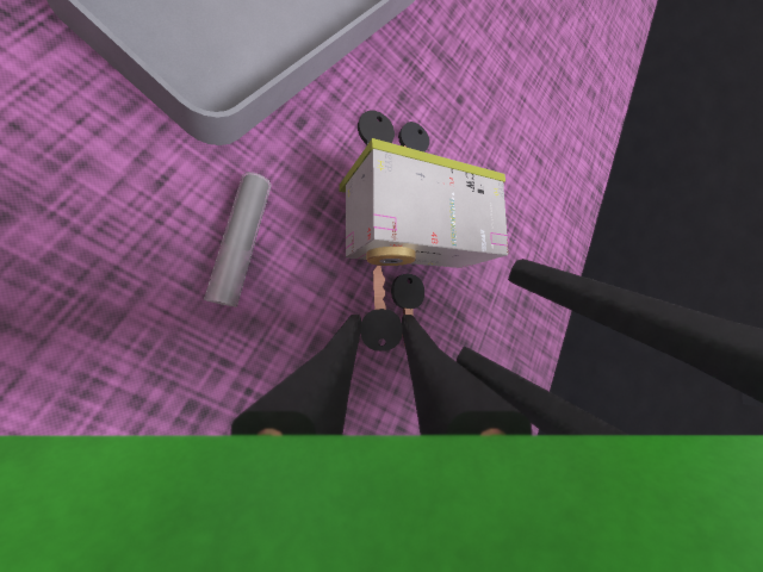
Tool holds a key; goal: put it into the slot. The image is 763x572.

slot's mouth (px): (391, 261)
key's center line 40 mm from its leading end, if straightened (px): (379, 340)

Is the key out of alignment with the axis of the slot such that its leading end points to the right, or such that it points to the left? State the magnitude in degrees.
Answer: left, 1.5 degrees

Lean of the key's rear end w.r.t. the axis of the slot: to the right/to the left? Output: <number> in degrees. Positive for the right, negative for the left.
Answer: 1.5
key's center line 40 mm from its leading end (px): (381, 340)
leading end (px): (378, 266)

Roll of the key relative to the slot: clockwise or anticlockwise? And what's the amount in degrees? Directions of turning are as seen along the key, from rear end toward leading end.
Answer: Can't tell exactly from this view: somewhere between 17.0 degrees clockwise and 31.0 degrees anticlockwise. I'd look again from closer, or from another side.
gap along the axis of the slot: 1.4 mm

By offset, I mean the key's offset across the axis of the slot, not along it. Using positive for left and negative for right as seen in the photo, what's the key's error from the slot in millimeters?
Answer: +6.5 mm

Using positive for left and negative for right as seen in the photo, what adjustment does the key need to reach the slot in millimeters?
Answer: -6.5 mm
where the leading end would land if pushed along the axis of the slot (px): (378, 263)

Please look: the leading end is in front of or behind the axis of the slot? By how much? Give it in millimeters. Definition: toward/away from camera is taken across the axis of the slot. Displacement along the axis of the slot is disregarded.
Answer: Can't tell exactly from this view: somewhere between 4.0 mm in front and 9.0 mm behind. I'd look again from closer, or from another side.
